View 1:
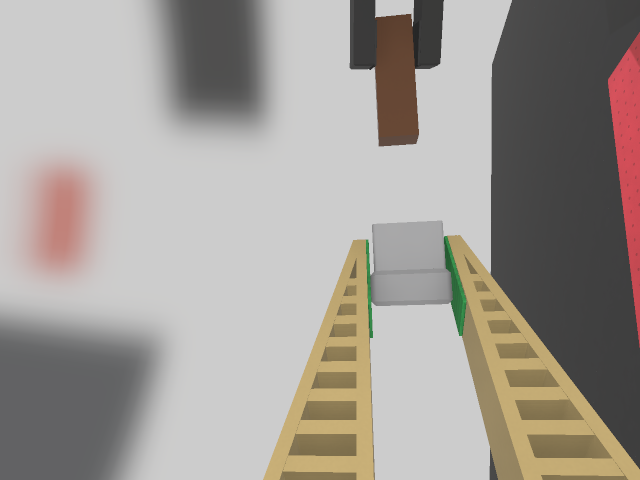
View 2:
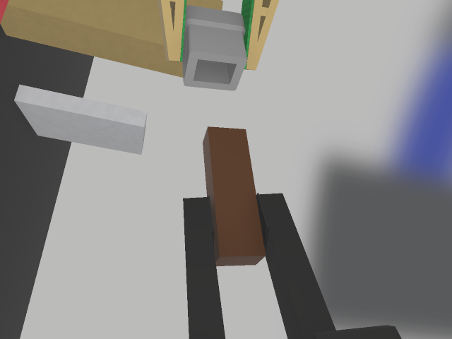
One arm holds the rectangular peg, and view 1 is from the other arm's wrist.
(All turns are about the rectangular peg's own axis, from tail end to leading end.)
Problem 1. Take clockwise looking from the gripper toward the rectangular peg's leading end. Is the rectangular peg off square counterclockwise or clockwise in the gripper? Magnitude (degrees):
Clockwise, 9 degrees

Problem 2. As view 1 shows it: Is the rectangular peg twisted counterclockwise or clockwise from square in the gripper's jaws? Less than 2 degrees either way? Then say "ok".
Counterclockwise

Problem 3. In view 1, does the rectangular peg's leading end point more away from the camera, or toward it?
Toward

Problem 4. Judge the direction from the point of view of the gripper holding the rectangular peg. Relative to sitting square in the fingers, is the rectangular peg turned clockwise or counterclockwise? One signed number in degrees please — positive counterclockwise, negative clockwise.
-9
